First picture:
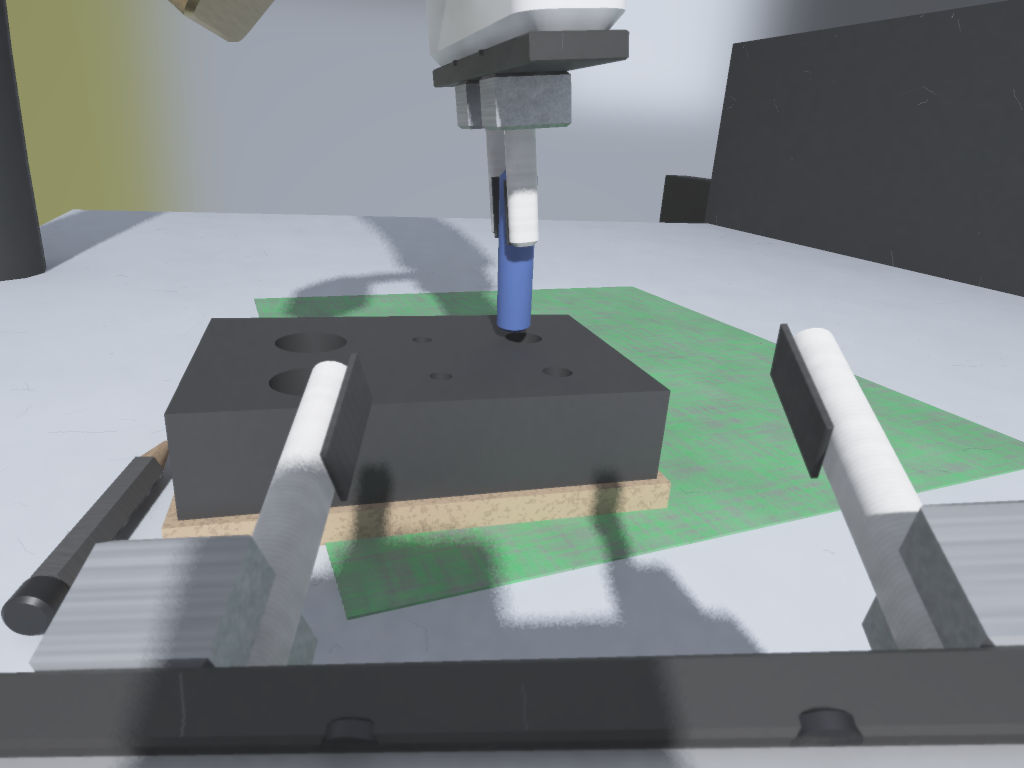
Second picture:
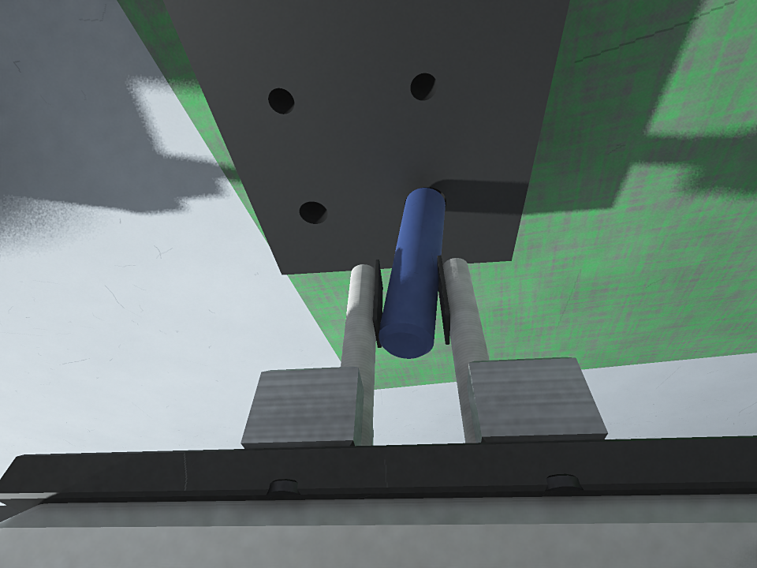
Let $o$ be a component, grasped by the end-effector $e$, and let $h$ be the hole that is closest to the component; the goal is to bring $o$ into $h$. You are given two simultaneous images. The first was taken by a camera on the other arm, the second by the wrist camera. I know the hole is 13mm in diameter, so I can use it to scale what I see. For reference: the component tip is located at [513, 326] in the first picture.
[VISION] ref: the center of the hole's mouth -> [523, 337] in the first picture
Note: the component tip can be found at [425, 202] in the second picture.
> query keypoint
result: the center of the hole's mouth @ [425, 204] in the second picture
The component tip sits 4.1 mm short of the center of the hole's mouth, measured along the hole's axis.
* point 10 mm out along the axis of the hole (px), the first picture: [525, 309]
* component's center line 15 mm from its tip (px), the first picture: [514, 285]
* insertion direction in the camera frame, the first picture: [-0.06, 0.93, 0.35]
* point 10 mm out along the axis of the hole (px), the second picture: [427, 225]
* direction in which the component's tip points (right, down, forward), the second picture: [0.17, -0.71, 0.69]
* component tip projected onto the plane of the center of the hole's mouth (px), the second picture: [424, 194]
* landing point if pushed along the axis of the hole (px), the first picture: [512, 338]

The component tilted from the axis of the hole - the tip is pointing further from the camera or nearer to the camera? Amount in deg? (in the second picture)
further, 5°

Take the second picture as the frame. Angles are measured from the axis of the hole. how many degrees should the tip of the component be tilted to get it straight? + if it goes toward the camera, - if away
+5°

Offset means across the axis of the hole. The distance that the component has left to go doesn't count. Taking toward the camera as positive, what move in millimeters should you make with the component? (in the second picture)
-4 mm

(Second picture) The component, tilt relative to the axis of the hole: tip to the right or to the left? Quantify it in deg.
right, 8°

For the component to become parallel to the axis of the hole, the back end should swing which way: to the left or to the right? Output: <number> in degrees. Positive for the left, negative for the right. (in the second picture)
-8

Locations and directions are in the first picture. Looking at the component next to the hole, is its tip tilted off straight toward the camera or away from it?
Its tip is tilted off away from the camera.
